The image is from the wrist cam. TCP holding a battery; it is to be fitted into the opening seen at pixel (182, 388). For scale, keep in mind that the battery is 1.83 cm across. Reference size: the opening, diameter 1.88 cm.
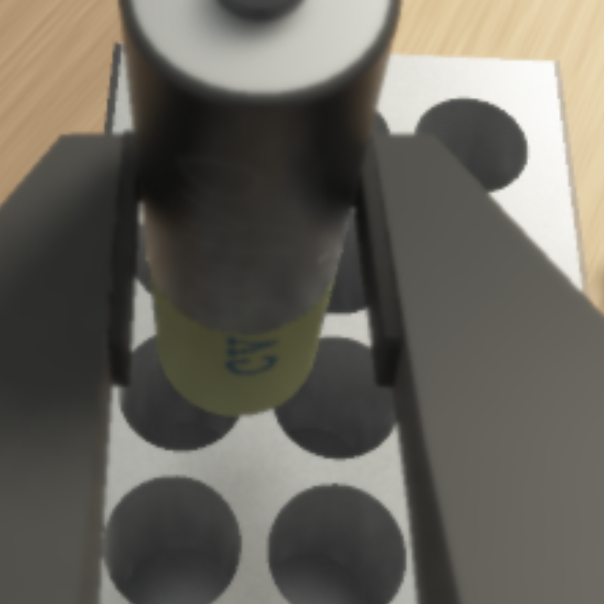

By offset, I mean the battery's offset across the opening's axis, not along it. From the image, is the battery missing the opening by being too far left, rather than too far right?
No
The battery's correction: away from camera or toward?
Away from the camera.
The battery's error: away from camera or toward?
Toward the camera.
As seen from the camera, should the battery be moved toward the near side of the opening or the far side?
far
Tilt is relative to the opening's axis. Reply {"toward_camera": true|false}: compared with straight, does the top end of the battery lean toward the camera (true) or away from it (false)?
{"toward_camera": true}
